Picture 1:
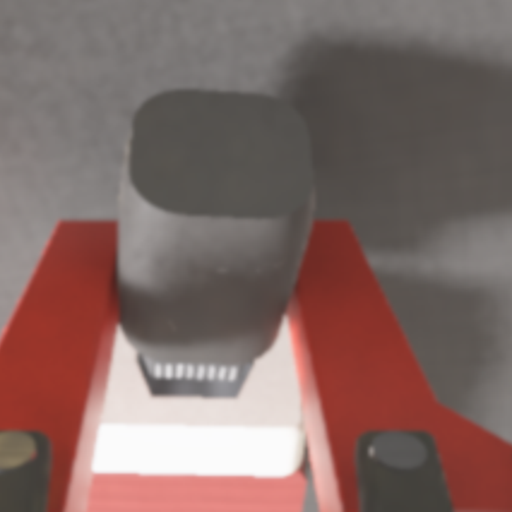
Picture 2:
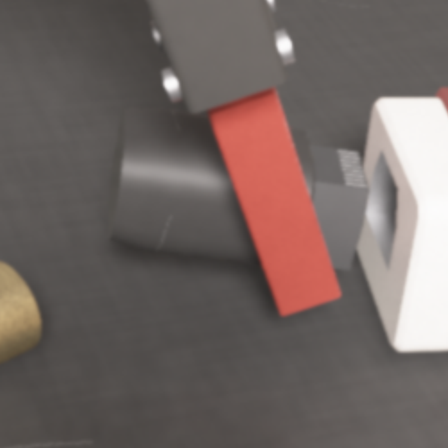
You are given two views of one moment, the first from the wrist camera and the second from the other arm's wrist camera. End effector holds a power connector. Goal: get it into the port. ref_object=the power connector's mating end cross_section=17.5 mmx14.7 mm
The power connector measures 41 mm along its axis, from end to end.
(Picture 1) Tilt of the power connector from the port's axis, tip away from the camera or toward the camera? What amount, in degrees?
7 degrees away
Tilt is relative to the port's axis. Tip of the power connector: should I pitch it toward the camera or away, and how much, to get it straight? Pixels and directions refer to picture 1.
Toward, 7°
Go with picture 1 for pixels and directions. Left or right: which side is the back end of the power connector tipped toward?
Right
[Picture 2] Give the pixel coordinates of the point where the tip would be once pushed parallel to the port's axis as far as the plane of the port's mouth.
[383, 206]
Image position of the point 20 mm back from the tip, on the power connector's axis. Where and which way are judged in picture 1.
[205, 257]
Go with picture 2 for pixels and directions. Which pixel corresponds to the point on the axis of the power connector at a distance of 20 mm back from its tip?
[241, 191]
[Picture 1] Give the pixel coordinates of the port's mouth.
[195, 353]
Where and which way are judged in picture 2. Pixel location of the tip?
[354, 206]
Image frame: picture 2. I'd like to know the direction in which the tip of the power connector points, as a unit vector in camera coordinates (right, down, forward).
[0.97, 0.11, 0.21]
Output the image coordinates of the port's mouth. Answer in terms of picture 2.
[383, 206]
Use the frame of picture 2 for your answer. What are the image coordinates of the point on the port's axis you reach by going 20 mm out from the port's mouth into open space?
[270, 207]
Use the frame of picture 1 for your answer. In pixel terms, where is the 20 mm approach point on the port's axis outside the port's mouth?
[194, 268]
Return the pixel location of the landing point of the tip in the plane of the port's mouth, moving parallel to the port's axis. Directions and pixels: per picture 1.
[195, 353]
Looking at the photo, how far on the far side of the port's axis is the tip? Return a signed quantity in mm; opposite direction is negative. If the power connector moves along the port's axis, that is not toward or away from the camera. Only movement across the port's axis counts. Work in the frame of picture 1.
0
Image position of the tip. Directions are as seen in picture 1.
[195, 332]
